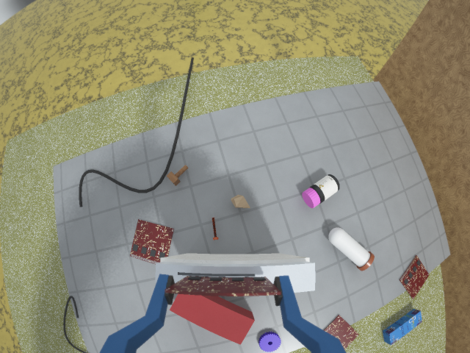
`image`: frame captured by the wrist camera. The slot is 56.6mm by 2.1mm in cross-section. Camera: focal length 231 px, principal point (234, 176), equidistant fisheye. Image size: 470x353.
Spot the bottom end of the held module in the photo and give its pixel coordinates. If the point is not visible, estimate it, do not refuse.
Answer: (226, 278)
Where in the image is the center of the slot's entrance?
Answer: (216, 275)
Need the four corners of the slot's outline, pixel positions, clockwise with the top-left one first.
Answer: (178, 272), (254, 273), (254, 276), (178, 274)
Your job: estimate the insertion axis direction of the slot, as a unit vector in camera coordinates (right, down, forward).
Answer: [-0.01, 0.29, 0.96]
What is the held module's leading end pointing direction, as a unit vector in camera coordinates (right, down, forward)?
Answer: [0.00, 0.29, 0.96]
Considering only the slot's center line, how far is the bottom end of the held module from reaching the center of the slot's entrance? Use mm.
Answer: Unclear when looking along the axis: roughly 0 to 15 mm. A side view would help.
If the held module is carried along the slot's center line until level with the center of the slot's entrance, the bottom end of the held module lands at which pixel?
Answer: (226, 277)
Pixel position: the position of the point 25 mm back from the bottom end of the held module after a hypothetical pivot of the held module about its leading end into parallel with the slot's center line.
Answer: (225, 283)
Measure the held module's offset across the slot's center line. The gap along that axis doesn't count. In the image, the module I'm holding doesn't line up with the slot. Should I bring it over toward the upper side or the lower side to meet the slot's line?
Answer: upper
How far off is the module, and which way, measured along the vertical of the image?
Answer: 2 mm toward the bottom
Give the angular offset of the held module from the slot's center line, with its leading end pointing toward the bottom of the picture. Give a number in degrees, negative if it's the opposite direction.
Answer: 0.0
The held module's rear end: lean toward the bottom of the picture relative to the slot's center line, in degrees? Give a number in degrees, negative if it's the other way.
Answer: 0.0
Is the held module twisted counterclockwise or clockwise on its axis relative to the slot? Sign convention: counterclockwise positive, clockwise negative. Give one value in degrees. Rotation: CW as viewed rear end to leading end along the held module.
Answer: 0.0
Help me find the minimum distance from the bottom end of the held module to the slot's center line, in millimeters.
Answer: 8
